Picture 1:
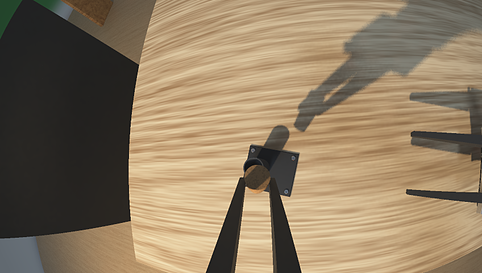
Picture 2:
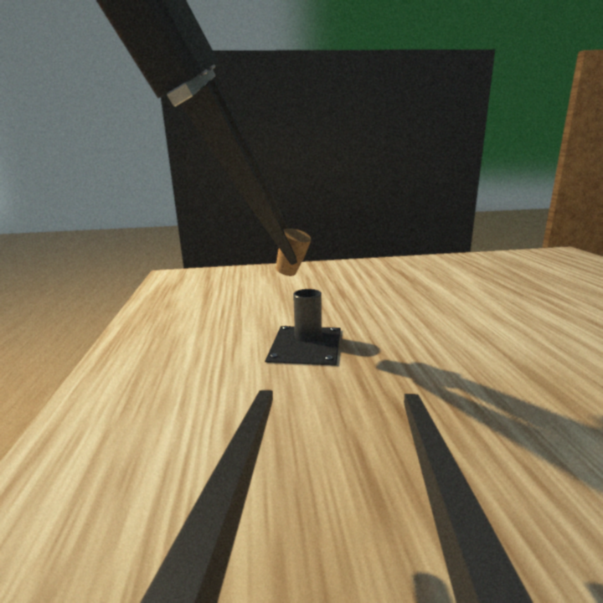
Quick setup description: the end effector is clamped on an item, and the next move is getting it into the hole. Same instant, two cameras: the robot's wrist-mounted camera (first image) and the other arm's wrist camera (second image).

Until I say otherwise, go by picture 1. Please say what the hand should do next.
Tilt the item's rear end 12.6° left and 17.3° toward the bottom of the picture, pivoting on its tip. Move the item 9 mm left and 16 mm toward the top of the picture. Then push it straight in.
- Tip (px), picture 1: [257, 185]
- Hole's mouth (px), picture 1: [253, 167]
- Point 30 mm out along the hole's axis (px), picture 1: [244, 167]
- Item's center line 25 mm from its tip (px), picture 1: [257, 178]
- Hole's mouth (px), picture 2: [307, 293]
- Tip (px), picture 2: [286, 270]
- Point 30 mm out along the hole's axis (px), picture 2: [306, 253]
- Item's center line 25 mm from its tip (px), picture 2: [295, 239]
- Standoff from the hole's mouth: 21 mm
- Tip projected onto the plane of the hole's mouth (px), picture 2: [287, 298]
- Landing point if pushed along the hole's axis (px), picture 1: [261, 183]
